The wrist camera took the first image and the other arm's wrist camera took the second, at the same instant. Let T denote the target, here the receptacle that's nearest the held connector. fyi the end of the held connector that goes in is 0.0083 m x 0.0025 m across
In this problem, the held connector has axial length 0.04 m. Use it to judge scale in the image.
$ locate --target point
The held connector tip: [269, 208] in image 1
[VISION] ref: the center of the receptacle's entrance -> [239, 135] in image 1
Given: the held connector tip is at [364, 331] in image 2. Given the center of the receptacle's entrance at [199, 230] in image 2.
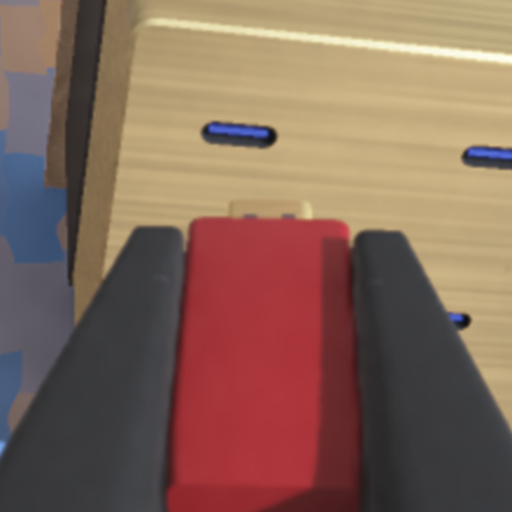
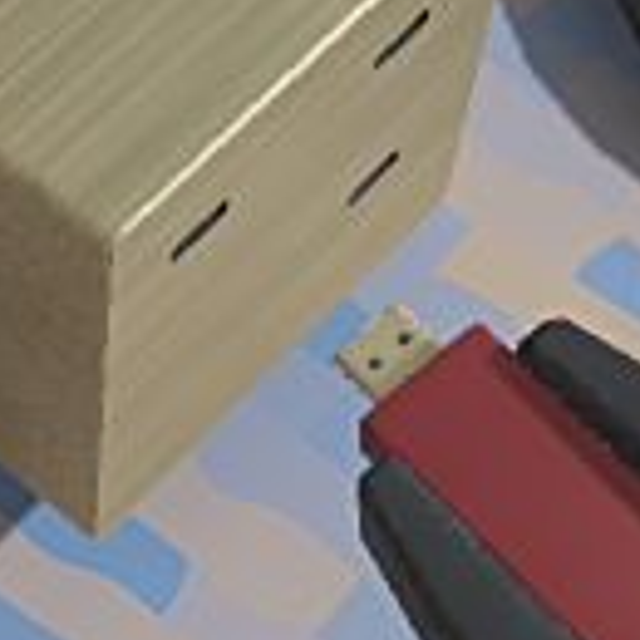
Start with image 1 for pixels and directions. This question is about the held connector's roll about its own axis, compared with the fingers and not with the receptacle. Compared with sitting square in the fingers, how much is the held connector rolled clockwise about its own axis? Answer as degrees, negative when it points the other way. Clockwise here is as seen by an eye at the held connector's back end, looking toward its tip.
0
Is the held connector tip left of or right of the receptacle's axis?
right
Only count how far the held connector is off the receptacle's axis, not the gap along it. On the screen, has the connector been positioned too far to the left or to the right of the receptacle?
It has been positioned too far to the right.
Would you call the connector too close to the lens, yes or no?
Yes
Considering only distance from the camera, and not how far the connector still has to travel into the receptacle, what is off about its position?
It is too close to the camera
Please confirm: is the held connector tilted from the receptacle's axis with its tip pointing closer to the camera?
no
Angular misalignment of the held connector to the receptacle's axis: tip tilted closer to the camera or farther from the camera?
farther
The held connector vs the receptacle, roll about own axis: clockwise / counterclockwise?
counterclockwise
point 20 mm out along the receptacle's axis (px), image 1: [262, 242]
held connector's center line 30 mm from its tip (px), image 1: [265, 422]
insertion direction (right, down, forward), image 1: [-0.12, -0.63, 0.77]
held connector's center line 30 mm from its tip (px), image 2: [602, 569]
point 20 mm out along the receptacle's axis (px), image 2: [364, 355]
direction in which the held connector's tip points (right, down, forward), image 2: [-0.61, -0.66, 0.44]
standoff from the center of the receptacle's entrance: 19.4 mm
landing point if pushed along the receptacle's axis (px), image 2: [202, 209]
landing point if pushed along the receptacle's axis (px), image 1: [245, 106]
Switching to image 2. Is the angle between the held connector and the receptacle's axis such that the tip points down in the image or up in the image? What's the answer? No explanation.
up
